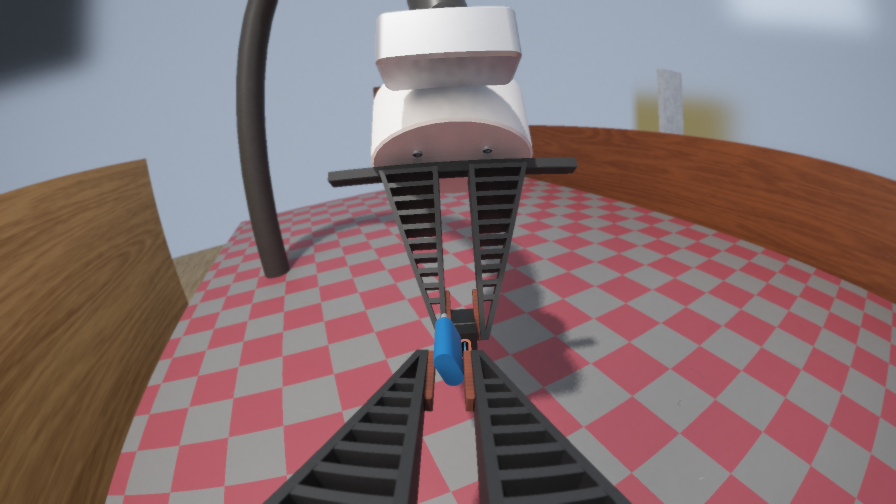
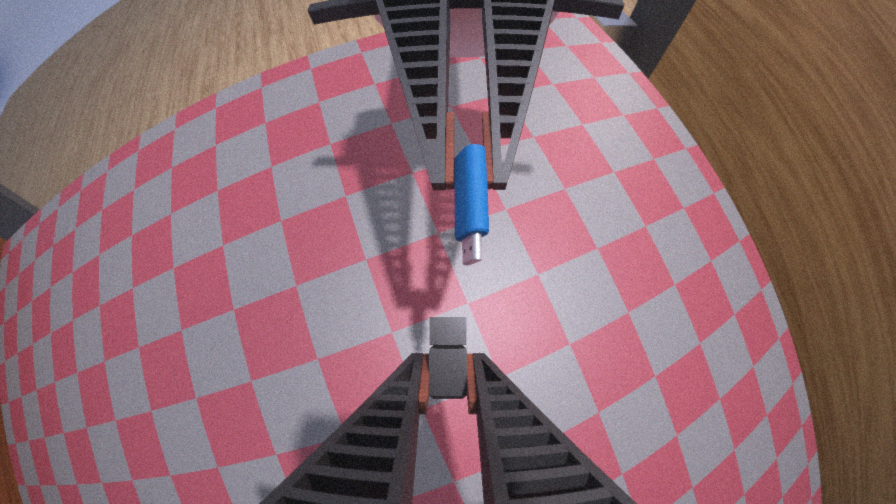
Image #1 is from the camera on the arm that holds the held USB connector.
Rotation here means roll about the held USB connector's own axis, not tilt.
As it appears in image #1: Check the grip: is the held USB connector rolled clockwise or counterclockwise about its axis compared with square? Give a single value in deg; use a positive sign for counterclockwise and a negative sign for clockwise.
27.0
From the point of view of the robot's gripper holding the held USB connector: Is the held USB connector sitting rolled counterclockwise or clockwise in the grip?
counterclockwise
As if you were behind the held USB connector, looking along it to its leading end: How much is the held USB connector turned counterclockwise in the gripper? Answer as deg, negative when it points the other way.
27.0
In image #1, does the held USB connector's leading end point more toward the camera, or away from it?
away
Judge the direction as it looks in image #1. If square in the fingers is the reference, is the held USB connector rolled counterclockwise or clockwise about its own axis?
counterclockwise
